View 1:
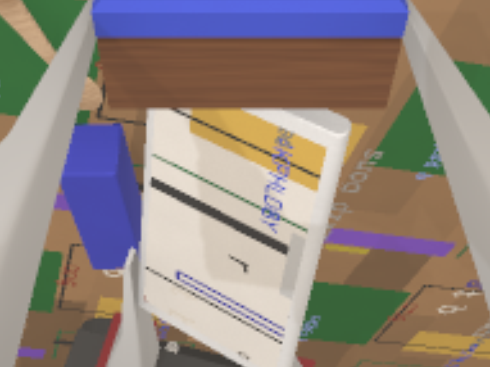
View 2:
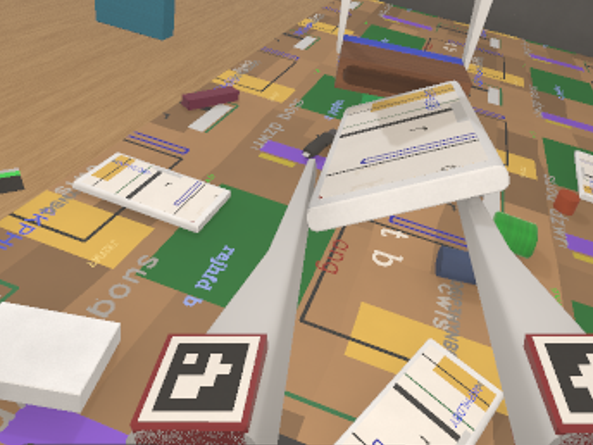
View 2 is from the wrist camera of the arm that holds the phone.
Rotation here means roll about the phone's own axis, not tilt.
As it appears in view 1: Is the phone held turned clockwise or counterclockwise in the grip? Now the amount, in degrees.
Clockwise, 15°
